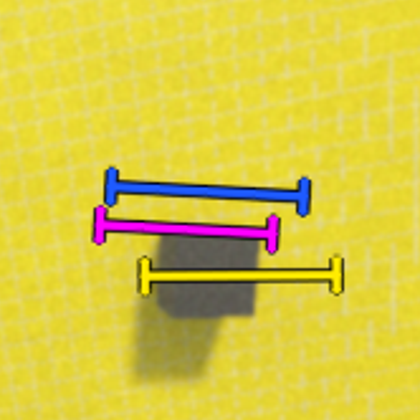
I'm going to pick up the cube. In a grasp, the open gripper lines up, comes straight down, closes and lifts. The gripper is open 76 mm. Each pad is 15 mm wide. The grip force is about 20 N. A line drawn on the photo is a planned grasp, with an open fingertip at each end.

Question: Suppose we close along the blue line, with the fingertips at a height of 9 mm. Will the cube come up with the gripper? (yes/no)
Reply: no
